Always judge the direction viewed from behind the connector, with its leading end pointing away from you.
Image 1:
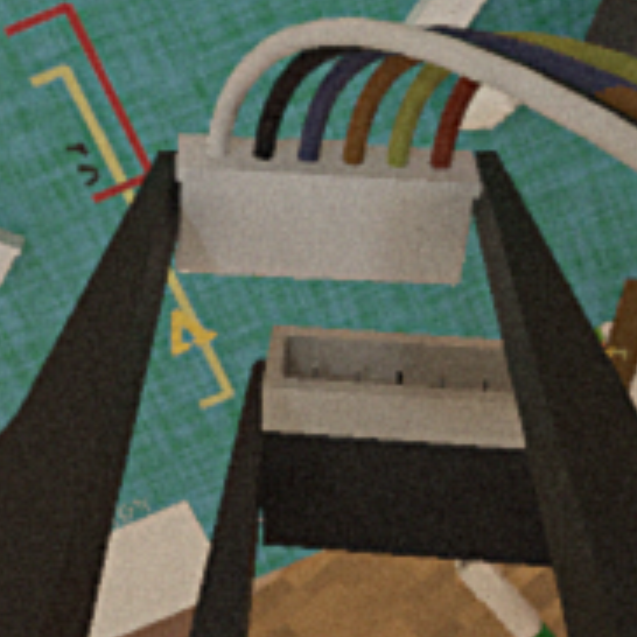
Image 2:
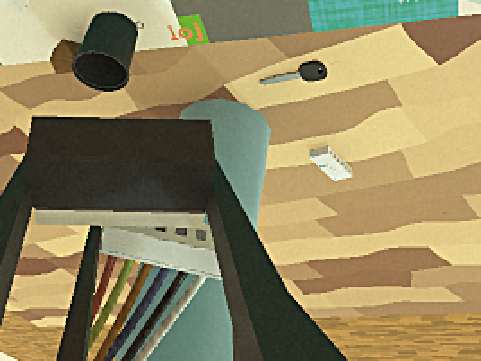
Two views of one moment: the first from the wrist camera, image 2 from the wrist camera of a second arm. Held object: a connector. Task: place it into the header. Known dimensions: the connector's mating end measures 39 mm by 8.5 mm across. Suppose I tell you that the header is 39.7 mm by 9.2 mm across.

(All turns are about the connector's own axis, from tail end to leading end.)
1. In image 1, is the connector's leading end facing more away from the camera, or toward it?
away
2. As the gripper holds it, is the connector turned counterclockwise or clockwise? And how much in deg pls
6° counterclockwise
